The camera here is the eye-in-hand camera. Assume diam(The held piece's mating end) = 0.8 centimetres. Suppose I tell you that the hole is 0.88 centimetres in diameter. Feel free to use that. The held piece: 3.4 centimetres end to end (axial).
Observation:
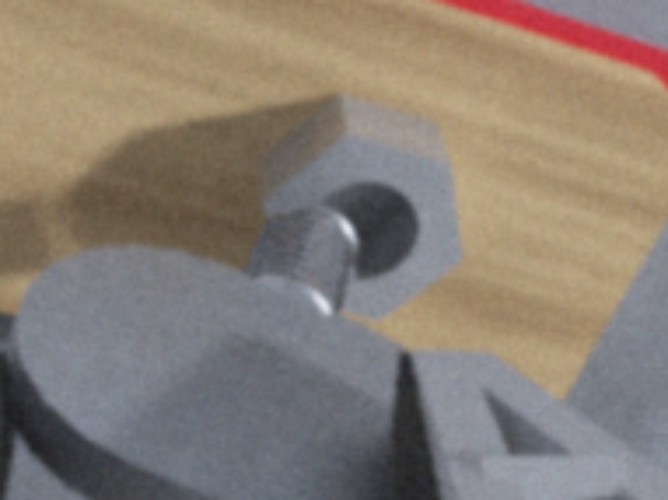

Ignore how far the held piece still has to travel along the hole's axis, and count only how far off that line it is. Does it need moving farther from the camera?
Yes.

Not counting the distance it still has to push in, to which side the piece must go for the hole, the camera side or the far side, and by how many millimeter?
To the far side, 1.0 mm.

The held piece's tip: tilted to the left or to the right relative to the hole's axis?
Right

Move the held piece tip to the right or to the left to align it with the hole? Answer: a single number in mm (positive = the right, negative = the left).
4.5

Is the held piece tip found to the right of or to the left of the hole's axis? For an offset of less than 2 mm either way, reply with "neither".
Left
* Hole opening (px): (364, 231)
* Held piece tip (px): (308, 244)
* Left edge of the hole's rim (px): (310, 241)
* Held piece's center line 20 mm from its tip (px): (256, 390)
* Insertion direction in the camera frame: [0.00, -0.60, 0.80]
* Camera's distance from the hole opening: 11.3 cm
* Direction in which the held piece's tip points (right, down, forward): [0.24, -0.61, 0.76]
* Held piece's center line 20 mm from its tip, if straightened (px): (326, 385)
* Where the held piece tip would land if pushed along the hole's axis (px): (306, 230)
